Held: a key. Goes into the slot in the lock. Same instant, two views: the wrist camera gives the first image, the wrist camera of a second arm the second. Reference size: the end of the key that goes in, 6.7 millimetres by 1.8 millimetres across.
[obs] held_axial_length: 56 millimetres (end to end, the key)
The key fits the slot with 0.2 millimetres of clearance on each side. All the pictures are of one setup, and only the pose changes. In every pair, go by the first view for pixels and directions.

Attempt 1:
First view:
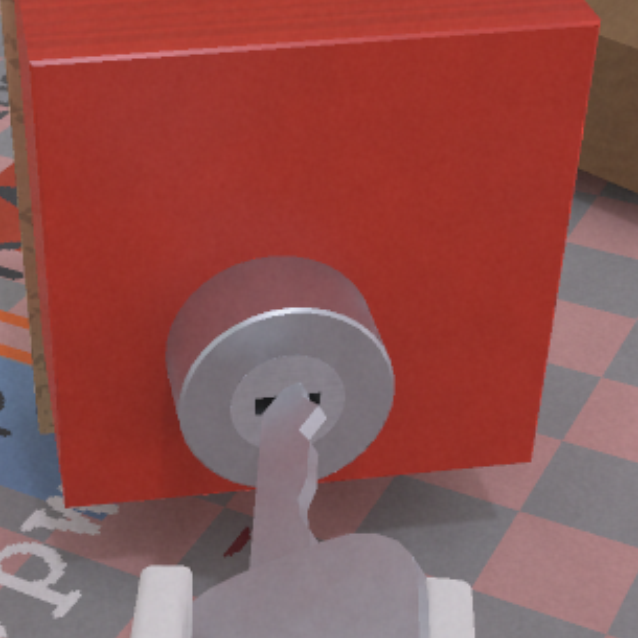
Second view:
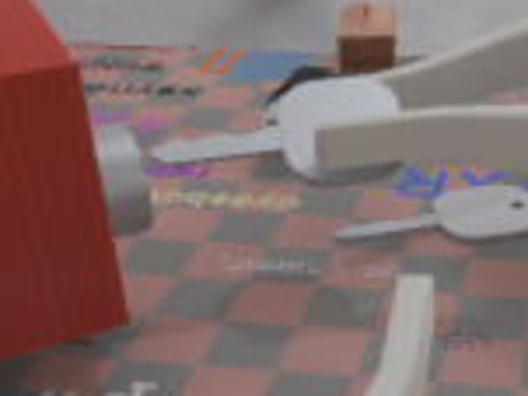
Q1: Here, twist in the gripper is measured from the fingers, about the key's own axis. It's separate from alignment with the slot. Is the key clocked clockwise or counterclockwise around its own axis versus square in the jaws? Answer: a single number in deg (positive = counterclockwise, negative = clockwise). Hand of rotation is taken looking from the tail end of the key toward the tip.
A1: 30.7
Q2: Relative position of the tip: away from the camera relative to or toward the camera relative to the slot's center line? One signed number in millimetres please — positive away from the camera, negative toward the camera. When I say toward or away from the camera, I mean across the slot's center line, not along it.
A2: -4.3
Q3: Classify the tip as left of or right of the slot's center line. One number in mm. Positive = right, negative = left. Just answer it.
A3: 1.2
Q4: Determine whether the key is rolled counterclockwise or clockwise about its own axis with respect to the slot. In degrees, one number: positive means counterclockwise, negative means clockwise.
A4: 30.7
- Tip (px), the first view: (295,391)
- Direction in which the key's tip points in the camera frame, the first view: [0.09, -0.65, 0.75]

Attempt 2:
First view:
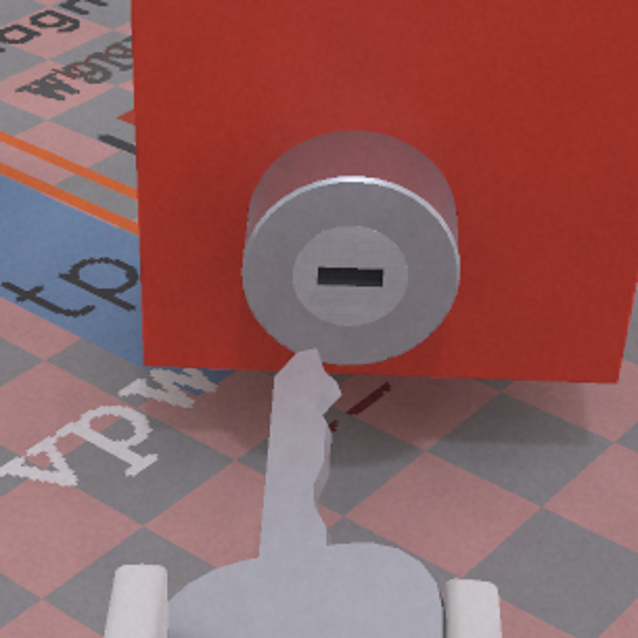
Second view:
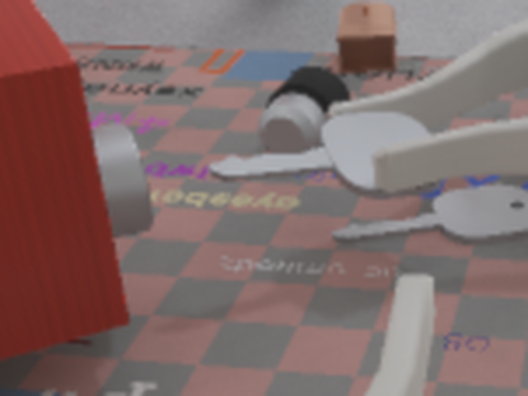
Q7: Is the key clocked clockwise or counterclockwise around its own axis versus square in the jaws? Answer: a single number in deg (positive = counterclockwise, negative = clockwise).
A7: 19.1
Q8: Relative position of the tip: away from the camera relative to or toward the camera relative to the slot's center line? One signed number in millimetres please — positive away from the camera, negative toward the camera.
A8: 0.4
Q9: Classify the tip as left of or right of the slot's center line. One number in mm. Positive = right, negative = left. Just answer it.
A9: -4.0
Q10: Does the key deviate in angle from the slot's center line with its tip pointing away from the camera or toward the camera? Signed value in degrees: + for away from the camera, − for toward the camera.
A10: -7.5
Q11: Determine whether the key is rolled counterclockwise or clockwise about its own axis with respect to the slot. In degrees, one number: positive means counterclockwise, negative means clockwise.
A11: 19.0
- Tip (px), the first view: (309,356)
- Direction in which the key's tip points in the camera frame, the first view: [0.09, -0.75, 0.66]

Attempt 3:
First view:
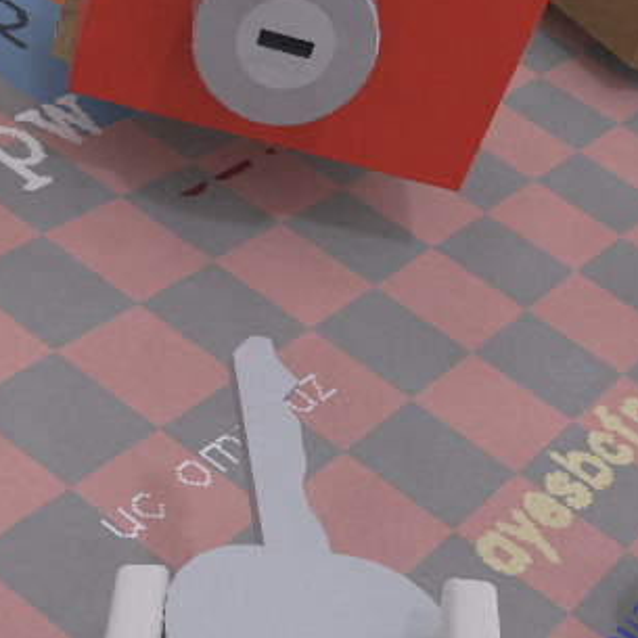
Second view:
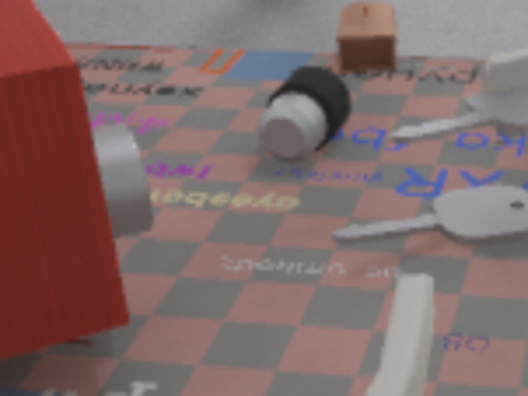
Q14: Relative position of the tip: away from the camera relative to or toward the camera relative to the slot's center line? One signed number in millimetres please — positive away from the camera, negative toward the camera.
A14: 1.3
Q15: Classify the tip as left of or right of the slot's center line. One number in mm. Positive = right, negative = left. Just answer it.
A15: -4.6
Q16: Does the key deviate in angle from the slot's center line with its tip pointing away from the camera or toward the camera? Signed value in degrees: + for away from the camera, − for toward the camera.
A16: -7.0
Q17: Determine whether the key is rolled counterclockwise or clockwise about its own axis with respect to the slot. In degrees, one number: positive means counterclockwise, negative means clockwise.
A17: -0.7
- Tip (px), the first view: (257,343)
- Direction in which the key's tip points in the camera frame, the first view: [-0.10, -0.78, 0.62]

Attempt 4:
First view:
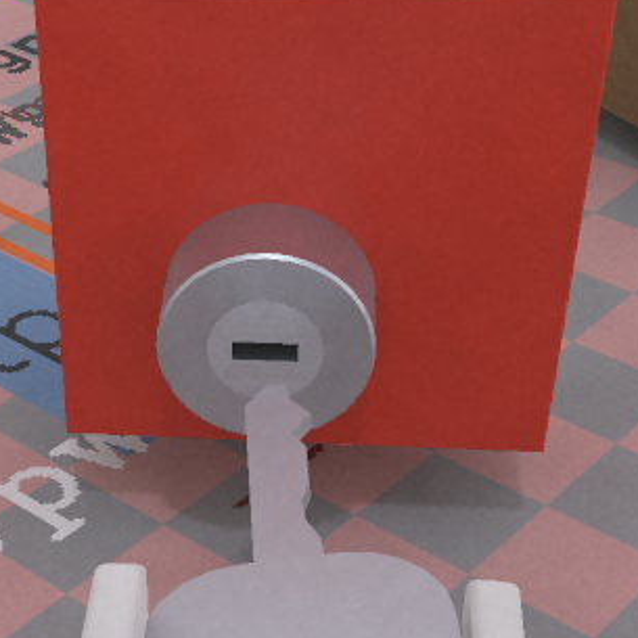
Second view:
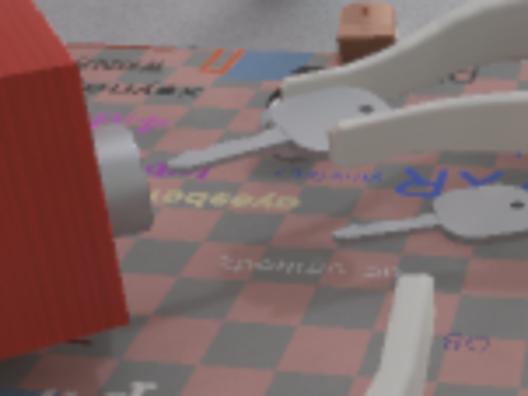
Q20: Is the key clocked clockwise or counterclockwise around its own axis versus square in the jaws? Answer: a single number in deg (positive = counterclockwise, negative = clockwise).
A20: 8.0
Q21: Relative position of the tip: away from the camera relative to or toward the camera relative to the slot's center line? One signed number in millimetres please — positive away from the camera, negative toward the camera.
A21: -0.1
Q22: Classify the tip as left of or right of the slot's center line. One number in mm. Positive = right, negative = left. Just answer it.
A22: 1.6
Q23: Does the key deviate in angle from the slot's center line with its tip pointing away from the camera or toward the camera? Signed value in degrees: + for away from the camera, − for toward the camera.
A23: 0.3
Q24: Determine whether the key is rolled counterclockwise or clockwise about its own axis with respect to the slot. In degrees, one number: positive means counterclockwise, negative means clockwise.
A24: 8.0
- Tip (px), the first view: (276,391)
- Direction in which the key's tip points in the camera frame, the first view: [-0.01, -0.65, 0.76]

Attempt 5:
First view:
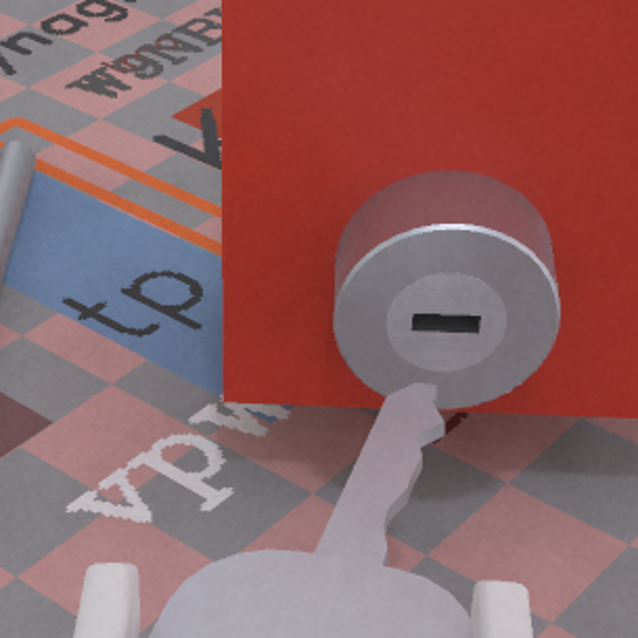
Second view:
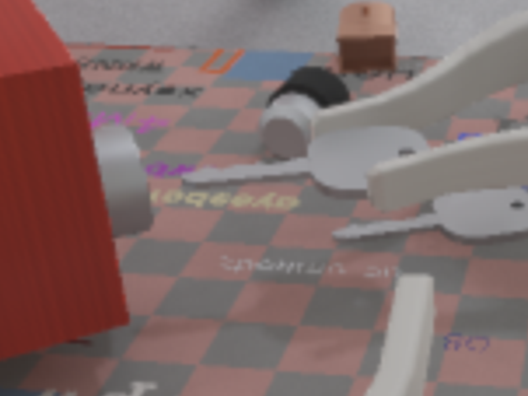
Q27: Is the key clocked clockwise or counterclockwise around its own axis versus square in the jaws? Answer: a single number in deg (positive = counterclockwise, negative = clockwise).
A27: 5.0
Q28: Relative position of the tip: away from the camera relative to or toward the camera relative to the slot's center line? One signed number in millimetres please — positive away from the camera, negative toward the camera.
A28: 1.8
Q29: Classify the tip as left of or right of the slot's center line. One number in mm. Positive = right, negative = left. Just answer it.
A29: -2.3
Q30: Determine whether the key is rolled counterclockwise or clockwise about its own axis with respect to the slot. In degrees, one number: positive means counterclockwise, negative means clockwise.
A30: 4.9
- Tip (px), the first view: (426,390)
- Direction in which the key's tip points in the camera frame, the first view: [0.36, -0.65, 0.67]
